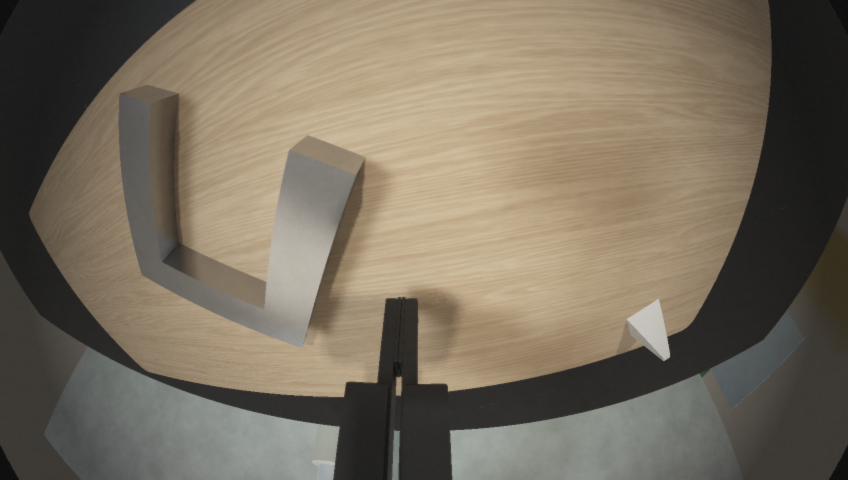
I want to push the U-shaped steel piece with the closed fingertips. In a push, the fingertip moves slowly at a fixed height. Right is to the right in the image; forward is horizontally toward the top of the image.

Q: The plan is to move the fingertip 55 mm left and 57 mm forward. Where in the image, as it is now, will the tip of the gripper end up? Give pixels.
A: (260, 204)

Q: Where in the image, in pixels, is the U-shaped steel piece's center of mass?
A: (214, 245)

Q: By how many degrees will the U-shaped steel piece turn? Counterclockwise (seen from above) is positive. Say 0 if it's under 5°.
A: 23

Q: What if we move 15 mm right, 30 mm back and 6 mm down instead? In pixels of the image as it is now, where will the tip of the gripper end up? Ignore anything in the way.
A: (432, 334)

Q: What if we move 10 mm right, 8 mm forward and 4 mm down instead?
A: (423, 288)

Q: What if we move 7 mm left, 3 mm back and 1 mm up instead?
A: (388, 312)

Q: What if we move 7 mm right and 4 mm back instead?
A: (417, 312)
